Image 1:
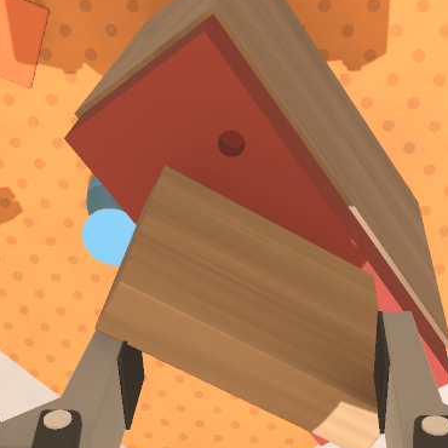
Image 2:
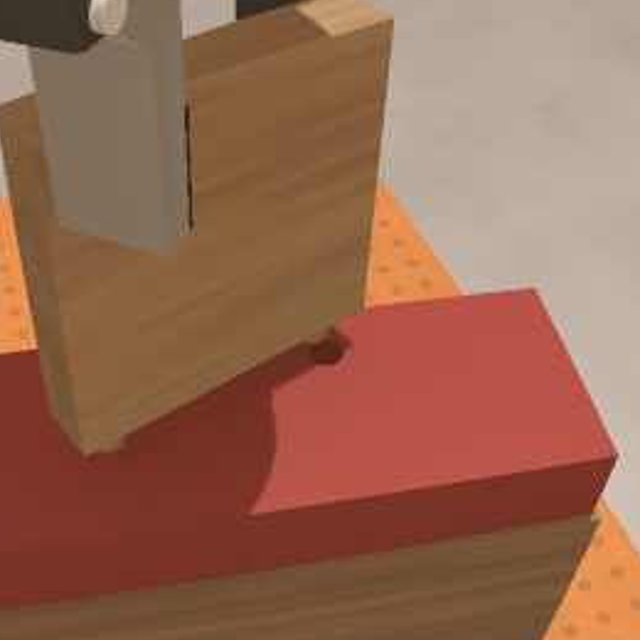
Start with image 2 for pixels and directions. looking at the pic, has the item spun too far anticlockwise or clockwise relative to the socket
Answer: anticlockwise
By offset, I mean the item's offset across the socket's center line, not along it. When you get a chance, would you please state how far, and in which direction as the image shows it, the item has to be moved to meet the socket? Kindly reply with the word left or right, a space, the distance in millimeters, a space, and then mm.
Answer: left 0.9 mm
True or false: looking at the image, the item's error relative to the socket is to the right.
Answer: True
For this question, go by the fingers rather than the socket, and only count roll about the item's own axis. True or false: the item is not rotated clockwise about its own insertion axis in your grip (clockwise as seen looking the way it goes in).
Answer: False
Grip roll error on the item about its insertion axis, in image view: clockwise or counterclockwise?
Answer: clockwise
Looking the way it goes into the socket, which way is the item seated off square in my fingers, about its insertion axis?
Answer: Clockwise
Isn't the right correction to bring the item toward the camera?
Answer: No
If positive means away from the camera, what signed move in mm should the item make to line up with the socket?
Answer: +6.5 mm
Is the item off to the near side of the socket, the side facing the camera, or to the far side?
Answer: near
